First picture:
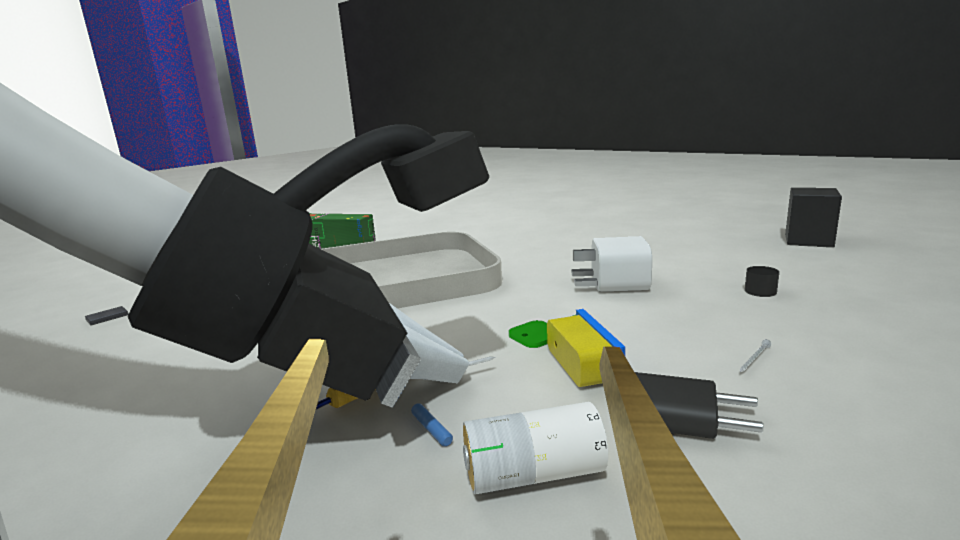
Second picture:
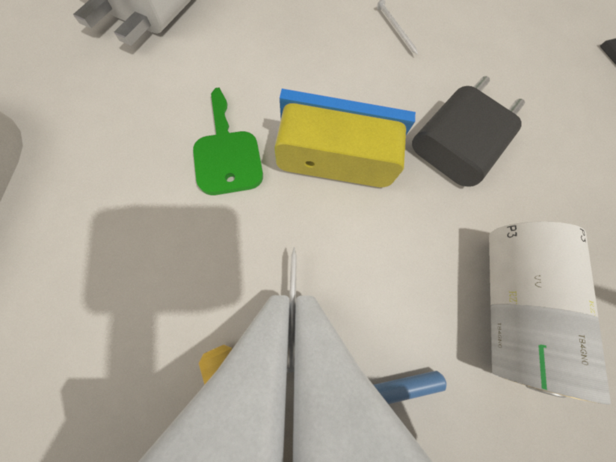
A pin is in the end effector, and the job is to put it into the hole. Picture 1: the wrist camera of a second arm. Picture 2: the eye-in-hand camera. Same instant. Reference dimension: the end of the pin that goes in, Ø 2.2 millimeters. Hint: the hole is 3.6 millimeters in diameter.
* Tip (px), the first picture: (495, 357)
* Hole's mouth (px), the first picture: (555, 344)
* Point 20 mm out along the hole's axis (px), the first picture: (519, 350)
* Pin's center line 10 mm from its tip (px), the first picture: (478, 361)
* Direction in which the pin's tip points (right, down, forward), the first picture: [0.93, -0.18, 0.32]
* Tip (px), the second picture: (294, 247)
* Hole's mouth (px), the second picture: (309, 164)
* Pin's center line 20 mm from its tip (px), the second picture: (292, 305)
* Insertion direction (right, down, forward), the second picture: [0.16, -0.94, 0.30]
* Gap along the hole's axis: 33 mm
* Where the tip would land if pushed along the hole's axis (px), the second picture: (308, 166)
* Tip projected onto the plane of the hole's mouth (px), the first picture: (555, 347)
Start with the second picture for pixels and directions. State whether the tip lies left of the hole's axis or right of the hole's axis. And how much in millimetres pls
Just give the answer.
0 mm
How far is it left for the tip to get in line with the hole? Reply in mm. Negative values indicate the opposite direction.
0
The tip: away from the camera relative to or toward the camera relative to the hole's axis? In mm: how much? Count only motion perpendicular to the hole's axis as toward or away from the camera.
2 mm away
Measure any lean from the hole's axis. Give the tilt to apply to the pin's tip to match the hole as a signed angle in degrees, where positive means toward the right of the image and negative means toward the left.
+8°
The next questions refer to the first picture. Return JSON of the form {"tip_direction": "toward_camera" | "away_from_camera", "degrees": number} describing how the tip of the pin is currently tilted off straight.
{"tip_direction": "away_from_camera", "degrees": 7}
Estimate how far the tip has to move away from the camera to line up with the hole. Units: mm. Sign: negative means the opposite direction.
-1
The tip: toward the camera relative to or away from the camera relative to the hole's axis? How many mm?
1 mm away
